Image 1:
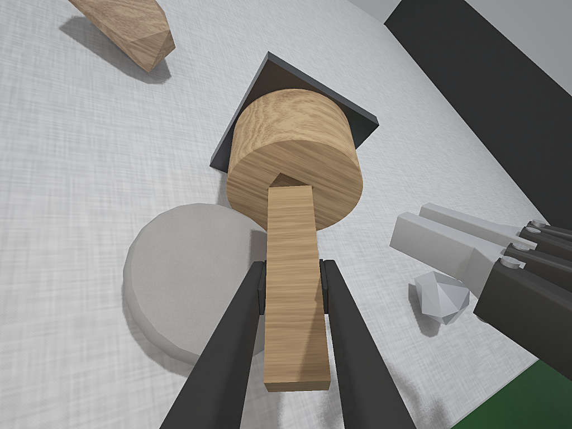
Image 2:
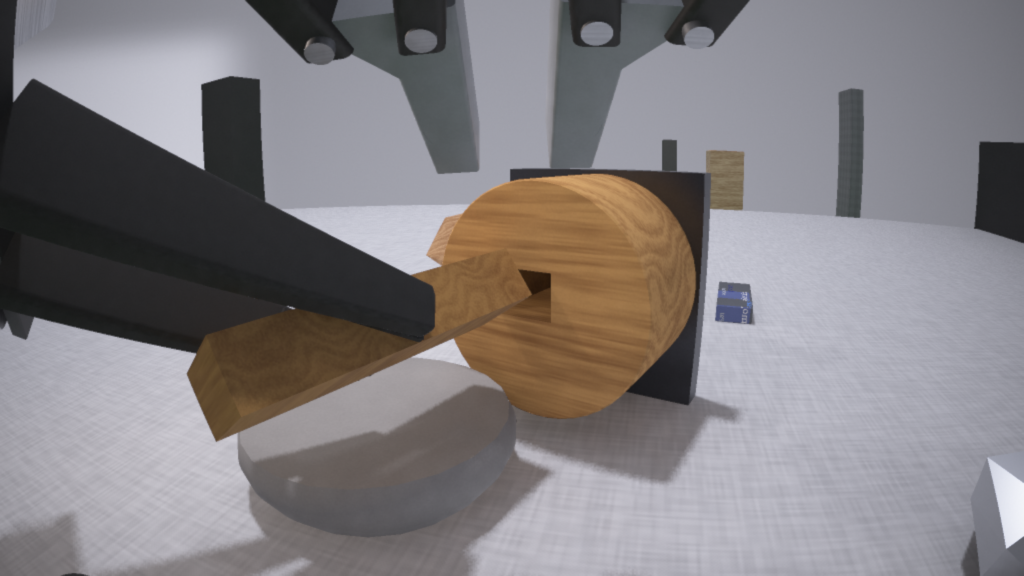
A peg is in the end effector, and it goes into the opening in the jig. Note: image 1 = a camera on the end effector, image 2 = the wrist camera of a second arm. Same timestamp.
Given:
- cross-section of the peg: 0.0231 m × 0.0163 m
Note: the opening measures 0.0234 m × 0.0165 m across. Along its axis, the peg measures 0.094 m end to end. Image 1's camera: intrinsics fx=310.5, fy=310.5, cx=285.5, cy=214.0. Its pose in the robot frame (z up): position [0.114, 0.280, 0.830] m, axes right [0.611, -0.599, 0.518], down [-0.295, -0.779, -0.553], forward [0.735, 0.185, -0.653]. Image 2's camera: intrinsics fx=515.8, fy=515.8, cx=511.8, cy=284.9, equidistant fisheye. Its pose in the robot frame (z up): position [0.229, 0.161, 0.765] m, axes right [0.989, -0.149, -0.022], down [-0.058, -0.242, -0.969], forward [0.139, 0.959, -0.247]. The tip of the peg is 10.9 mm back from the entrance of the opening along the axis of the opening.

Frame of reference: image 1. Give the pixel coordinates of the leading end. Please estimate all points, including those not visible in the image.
(290, 196)
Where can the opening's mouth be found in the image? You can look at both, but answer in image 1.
(290, 188)
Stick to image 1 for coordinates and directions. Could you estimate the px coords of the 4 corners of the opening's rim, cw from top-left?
(280, 172), (314, 187), (299, 203), (266, 190)
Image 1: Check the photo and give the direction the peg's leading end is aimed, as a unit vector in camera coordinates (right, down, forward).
[-0.02, -0.77, 0.64]
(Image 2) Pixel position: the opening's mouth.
(520, 293)
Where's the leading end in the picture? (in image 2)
(494, 288)
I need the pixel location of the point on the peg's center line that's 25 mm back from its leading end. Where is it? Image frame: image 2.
(440, 307)
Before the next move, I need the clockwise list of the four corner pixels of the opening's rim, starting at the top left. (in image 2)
(491, 265), (550, 273), (551, 322), (493, 312)
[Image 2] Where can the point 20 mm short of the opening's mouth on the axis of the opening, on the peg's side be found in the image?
(483, 308)
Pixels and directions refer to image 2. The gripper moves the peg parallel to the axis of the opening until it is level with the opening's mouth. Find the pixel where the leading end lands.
(513, 280)
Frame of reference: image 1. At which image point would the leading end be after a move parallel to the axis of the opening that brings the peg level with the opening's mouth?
(290, 182)
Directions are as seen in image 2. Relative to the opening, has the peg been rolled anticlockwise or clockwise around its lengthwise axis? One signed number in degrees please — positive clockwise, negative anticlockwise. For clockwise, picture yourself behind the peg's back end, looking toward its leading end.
-34.3
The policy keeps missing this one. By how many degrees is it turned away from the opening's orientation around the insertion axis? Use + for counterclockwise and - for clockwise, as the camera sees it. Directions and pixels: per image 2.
34.3°
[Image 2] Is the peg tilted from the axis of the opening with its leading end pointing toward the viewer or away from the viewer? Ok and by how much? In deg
0.0°
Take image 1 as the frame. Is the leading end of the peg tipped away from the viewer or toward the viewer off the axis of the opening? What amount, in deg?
0.0°
